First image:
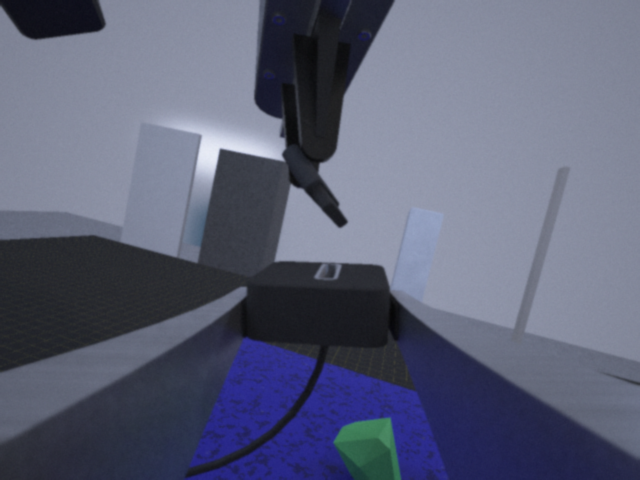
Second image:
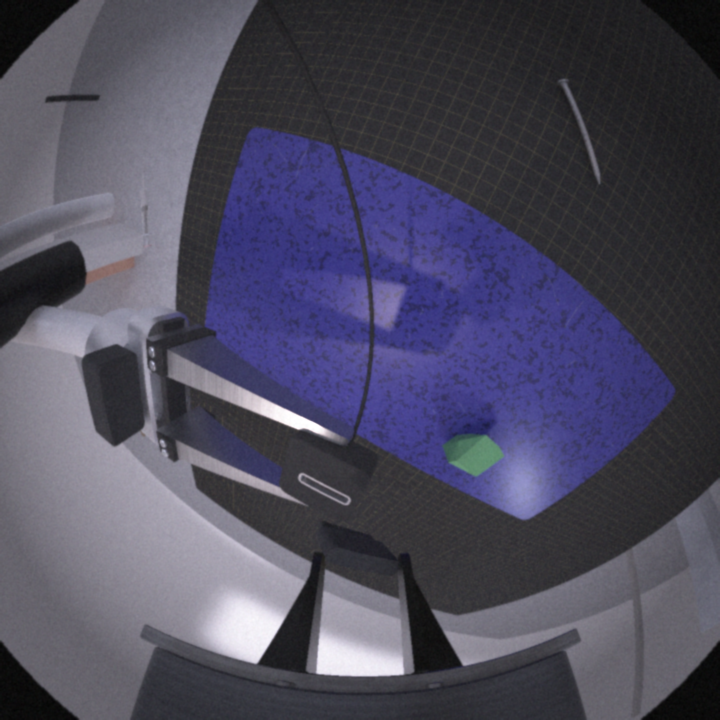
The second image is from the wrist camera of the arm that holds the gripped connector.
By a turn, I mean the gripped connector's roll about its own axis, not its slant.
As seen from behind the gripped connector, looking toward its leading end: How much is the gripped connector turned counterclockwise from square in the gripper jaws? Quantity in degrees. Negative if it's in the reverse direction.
-25
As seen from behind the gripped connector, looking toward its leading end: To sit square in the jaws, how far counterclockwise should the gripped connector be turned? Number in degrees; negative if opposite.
25
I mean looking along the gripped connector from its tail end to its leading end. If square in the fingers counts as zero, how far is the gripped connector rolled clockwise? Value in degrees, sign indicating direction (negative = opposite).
25
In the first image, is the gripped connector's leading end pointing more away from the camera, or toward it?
Toward
